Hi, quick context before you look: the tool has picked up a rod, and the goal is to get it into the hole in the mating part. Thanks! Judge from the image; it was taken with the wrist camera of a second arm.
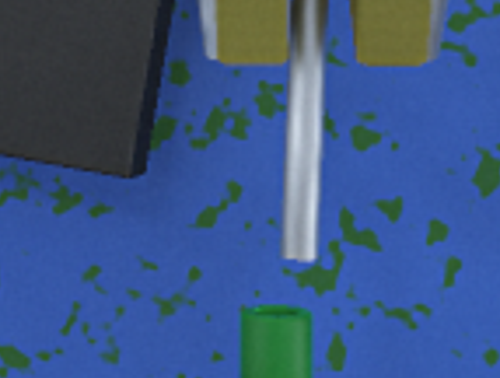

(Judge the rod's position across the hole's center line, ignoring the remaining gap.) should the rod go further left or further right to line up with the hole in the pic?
further left
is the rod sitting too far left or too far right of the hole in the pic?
too far right
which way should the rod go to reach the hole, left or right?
left
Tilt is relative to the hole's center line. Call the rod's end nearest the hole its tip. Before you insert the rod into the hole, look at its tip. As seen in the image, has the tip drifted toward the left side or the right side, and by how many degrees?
The left side, 3 degrees
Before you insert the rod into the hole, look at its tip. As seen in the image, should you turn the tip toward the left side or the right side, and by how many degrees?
The right side, 3 degrees
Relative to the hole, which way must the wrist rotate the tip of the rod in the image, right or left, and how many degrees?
Right, 3 degrees
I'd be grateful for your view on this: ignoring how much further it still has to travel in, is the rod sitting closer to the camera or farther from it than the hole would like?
farther
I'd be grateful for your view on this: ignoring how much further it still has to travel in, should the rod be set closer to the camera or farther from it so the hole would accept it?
closer
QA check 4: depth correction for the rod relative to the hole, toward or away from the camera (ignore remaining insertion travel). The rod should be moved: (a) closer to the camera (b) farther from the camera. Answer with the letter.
a
